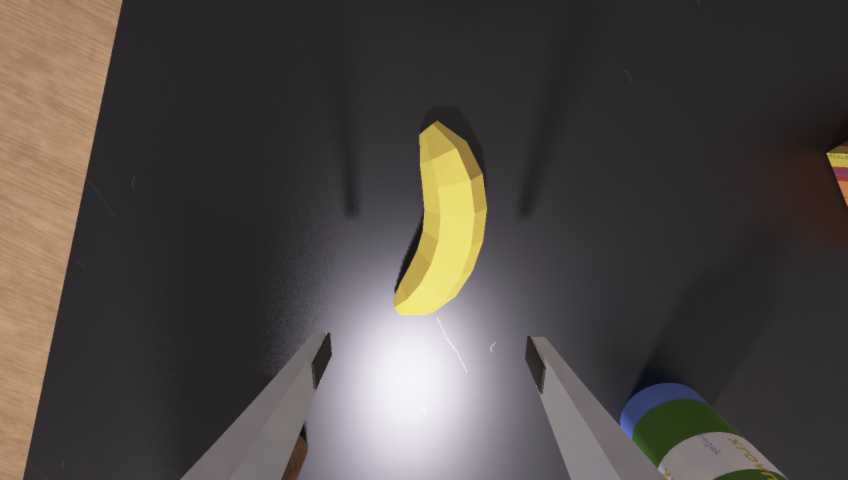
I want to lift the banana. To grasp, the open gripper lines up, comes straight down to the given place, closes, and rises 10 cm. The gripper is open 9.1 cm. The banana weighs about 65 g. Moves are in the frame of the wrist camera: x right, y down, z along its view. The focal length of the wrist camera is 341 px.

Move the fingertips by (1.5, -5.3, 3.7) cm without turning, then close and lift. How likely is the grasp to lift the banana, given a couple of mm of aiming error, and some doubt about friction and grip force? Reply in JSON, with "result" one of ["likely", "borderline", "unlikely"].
{"result": "likely"}

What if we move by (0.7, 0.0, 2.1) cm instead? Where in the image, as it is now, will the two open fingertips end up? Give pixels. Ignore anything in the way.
(354, 331) and (527, 334)
